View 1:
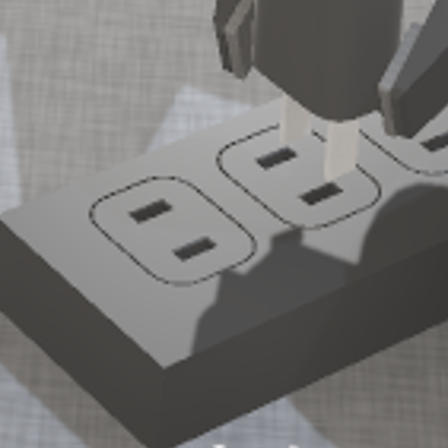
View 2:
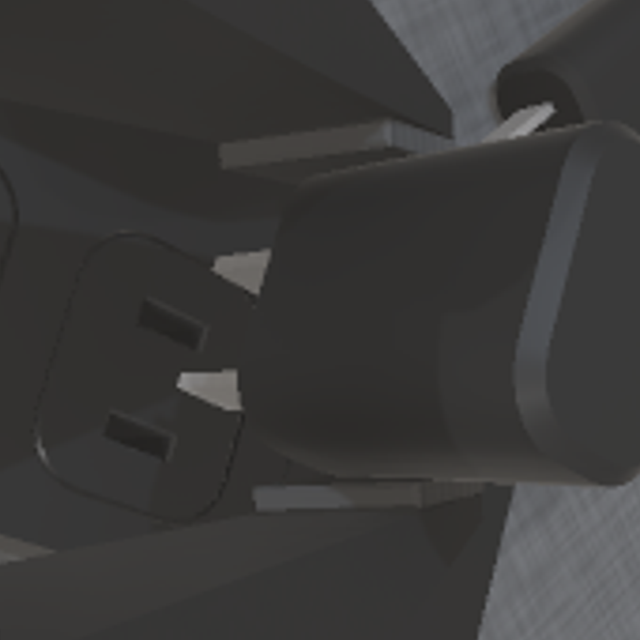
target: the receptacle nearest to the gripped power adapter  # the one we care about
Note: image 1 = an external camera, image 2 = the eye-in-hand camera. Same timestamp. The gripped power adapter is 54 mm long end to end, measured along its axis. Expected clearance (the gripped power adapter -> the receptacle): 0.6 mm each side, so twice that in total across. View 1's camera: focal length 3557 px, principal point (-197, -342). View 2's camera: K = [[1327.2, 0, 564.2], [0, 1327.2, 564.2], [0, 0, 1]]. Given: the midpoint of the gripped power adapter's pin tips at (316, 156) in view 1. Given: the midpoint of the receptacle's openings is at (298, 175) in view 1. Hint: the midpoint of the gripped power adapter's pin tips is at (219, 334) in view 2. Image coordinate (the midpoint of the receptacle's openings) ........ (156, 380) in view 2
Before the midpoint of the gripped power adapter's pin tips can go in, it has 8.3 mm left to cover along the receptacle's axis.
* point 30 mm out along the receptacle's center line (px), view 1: (313, 45)
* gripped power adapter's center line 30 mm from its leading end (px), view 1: (326, 25)
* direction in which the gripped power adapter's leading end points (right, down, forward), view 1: [0.01, 0.86, 0.51]
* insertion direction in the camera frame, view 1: [-0.02, 0.87, 0.50]
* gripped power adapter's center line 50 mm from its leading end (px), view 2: (591, 308)
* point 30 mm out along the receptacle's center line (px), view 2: (329, 368)
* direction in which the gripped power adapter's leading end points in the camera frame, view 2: [-0.75, -0.07, 0.65]
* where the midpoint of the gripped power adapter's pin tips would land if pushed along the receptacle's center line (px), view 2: (177, 339)
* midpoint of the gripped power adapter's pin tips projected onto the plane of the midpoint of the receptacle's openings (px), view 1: (312, 191)
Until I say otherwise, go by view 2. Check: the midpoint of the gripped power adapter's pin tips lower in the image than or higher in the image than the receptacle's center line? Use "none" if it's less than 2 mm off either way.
higher
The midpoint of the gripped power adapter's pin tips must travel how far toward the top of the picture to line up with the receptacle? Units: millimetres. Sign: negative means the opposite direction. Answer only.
-4
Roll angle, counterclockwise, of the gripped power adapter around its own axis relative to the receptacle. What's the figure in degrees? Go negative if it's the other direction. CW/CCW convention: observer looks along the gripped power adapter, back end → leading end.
-1
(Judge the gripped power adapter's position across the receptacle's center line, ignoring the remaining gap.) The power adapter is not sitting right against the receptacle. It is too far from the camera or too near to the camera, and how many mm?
Too far from the camera, by 3 mm.
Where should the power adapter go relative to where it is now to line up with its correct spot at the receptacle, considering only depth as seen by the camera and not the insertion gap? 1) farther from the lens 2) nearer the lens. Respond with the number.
2
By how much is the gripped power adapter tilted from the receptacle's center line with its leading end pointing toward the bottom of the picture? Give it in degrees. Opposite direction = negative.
-1
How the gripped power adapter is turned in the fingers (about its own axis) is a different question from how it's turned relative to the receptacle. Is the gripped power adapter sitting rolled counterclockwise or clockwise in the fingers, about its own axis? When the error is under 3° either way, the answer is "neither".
clockwise
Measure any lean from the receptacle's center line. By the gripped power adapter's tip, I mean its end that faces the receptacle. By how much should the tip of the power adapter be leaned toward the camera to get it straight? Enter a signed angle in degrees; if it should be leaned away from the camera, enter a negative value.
-2°
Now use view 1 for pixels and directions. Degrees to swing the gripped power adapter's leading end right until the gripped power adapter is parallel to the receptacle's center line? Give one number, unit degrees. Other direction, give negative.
-2
